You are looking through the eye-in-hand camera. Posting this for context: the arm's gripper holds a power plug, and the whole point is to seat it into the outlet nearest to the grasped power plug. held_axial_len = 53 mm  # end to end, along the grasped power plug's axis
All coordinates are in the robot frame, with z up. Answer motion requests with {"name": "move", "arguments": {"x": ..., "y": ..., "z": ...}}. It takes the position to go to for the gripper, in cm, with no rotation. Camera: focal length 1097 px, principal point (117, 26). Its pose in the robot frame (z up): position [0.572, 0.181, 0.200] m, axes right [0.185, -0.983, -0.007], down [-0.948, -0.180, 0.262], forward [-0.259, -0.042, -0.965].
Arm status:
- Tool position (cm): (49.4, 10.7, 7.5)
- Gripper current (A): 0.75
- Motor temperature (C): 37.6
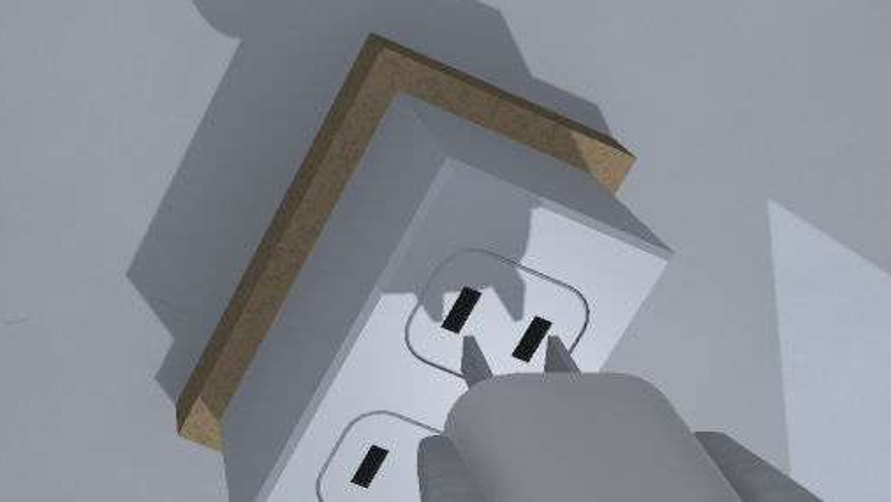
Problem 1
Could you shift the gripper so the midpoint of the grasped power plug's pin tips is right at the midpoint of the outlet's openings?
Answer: {"name": "move", "arguments": {"x": 49.5, "y": 10.7, "z": 6.8}}
